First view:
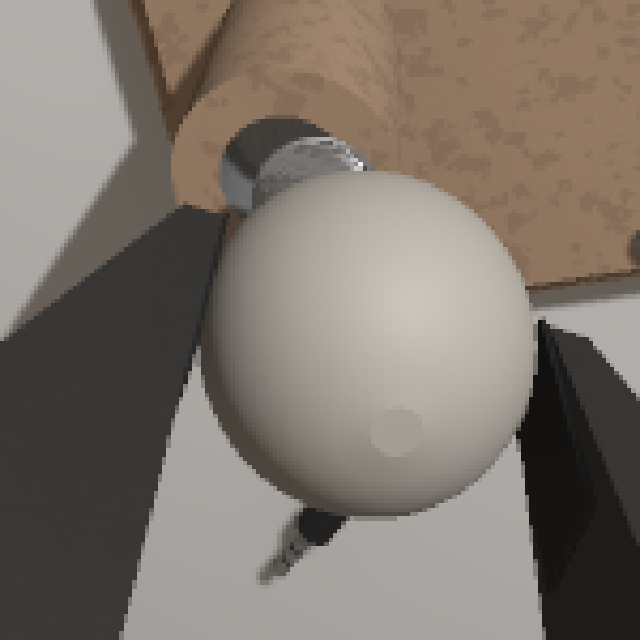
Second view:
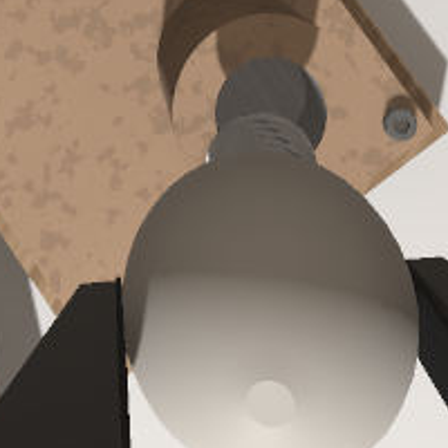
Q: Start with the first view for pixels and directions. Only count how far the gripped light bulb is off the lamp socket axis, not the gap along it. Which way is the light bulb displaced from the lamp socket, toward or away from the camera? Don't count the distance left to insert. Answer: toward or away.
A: toward
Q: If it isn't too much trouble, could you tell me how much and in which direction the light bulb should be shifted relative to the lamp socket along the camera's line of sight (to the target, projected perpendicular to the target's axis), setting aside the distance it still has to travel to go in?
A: 4 mm away from the camera
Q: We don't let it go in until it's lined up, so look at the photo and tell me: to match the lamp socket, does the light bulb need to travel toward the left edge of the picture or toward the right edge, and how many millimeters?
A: Toward the left edge, 4 mm
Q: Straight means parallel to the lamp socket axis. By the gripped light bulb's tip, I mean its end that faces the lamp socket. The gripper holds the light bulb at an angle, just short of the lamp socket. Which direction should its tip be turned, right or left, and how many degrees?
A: Right, 10.0 degrees
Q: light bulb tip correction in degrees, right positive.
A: 10.0
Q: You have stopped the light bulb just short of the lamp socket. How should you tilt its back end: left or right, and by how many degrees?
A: Left, 10.0°
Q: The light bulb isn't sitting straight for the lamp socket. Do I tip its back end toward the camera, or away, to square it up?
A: Away
